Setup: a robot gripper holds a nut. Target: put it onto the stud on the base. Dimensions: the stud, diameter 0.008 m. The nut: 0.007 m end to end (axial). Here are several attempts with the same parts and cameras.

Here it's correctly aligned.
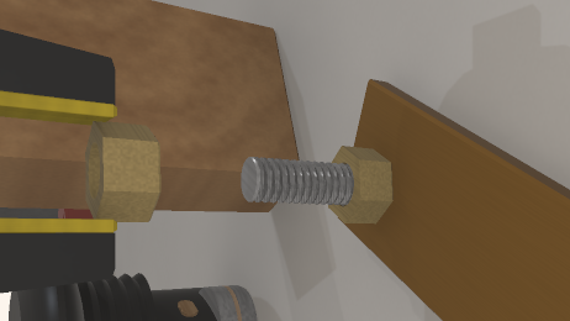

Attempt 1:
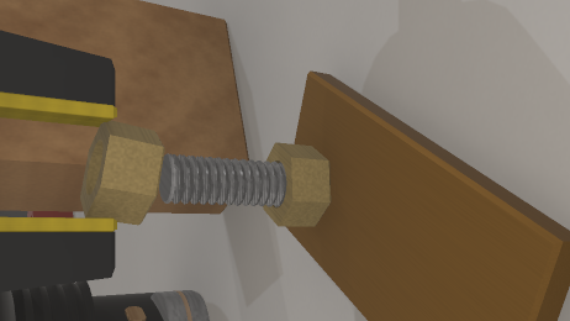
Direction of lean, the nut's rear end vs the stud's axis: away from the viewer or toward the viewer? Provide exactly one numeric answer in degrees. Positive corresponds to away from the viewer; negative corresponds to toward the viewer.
0
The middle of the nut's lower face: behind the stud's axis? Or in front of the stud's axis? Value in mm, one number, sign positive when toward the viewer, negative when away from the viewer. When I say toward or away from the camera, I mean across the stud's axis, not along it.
0.0
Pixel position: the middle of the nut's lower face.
x=149, y=177
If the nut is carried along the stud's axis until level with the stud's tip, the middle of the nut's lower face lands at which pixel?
x=165, y=178

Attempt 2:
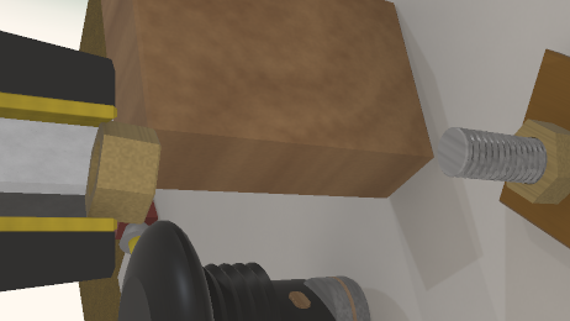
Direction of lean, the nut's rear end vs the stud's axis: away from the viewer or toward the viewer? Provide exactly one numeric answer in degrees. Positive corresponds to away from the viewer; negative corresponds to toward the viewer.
5
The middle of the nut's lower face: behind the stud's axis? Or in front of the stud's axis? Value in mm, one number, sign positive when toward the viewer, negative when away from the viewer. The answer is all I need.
-31.7
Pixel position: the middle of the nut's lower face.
x=149, y=176
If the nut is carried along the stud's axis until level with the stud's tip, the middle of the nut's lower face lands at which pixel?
x=348, y=186

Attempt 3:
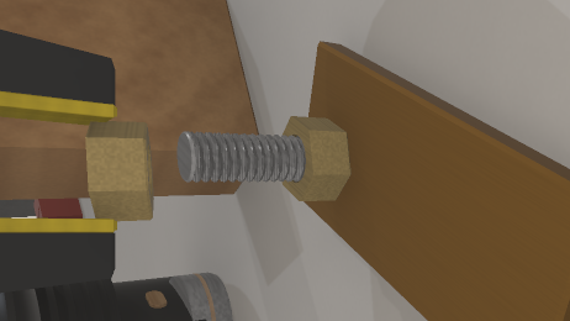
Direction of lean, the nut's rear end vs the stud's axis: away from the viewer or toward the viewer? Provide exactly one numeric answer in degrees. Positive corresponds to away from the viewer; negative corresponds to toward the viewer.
15
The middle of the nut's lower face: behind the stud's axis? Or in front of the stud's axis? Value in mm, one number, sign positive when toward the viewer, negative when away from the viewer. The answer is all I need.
-2.4
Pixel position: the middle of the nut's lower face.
x=150, y=171
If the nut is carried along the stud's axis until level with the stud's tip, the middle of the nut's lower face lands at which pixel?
x=180, y=171

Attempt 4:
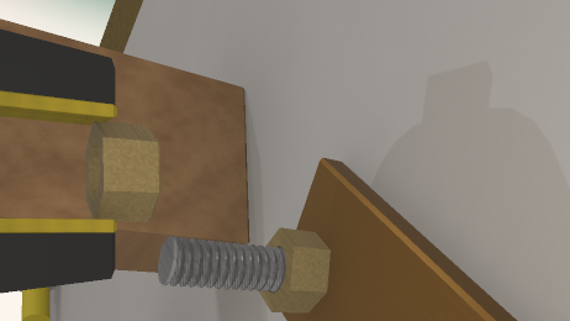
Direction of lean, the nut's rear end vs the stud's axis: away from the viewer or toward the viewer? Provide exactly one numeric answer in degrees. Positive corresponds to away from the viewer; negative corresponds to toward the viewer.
1
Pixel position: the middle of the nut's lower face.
x=149, y=173
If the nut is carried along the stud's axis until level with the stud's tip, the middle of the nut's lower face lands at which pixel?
x=177, y=178

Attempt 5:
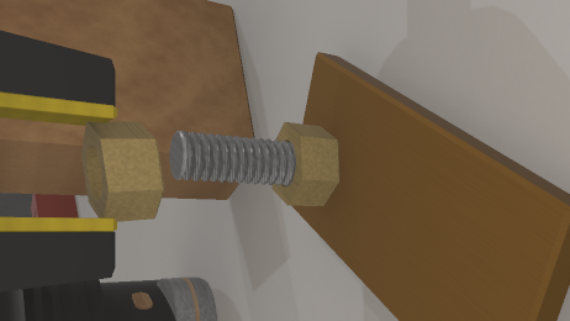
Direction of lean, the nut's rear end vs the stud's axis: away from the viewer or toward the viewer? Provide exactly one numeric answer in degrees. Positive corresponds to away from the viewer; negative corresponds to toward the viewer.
-2
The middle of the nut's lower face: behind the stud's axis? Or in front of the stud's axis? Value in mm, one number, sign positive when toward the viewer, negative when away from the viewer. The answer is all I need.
-0.3
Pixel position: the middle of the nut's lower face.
x=149, y=170
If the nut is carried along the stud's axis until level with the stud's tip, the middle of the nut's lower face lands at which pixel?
x=175, y=171

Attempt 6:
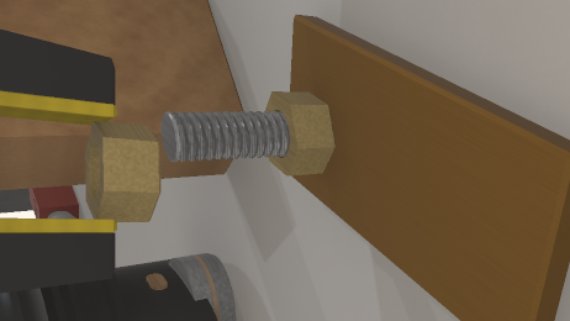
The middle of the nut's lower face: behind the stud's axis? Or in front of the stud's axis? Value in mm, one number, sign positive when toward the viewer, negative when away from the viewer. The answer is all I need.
-0.3
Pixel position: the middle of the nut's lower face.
x=149, y=173
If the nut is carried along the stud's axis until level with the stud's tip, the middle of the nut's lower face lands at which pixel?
x=172, y=172

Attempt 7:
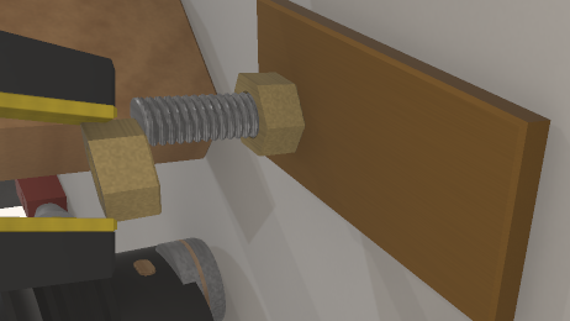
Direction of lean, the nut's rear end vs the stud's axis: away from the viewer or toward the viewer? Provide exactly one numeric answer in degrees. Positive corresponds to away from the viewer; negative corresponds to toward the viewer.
7
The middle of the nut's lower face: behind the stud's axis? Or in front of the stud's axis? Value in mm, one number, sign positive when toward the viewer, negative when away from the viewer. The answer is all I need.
5.9
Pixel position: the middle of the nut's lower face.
x=149, y=166
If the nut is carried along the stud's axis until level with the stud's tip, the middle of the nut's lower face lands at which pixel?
x=157, y=165
